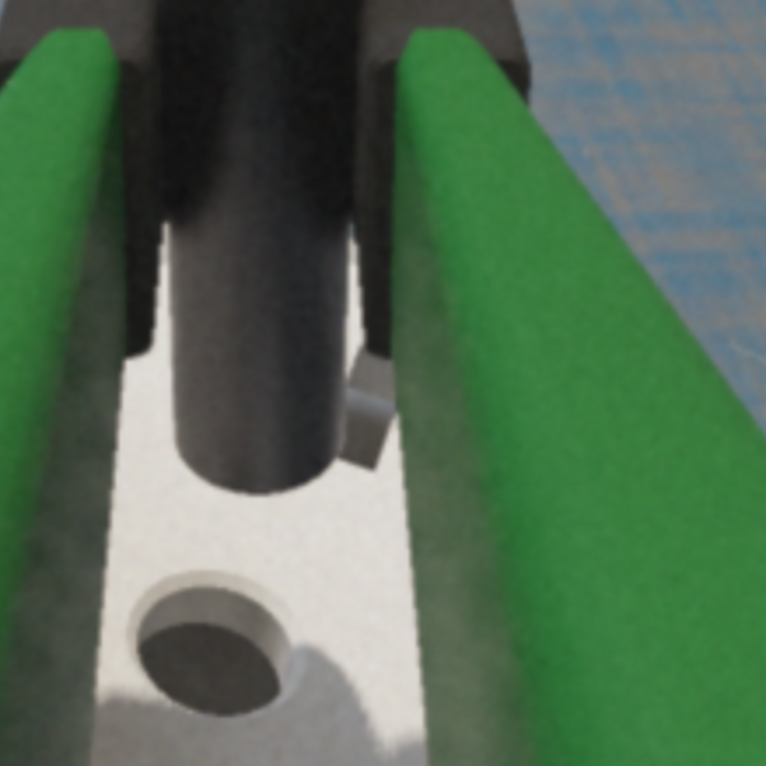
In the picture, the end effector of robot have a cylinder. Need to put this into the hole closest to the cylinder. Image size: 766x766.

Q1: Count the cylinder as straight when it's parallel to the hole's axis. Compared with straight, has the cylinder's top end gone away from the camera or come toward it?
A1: Toward
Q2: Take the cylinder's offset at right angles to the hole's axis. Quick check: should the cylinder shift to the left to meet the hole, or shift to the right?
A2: It should shift to the right.
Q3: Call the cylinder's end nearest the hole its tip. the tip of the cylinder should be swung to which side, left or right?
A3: left
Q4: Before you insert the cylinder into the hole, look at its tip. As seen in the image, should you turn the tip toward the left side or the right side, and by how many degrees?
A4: The left side, 11 degrees
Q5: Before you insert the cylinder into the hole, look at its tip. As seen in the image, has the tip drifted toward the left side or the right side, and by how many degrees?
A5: The right side, 11 degrees
